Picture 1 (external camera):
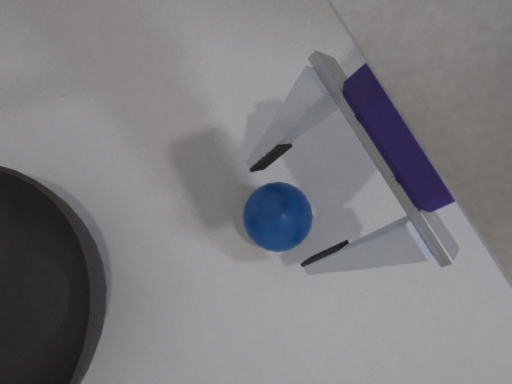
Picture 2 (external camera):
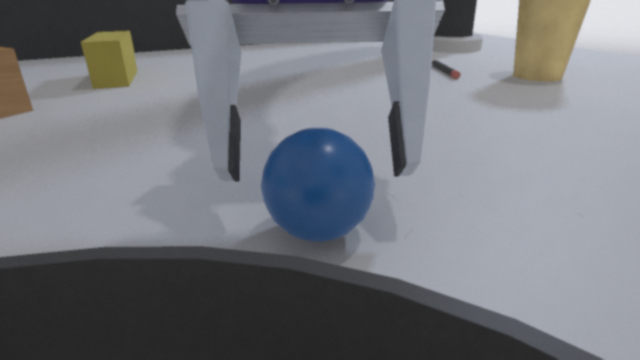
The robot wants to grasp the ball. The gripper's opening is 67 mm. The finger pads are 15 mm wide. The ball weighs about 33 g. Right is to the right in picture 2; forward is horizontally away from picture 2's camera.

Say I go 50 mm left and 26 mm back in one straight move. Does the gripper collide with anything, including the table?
Yes.
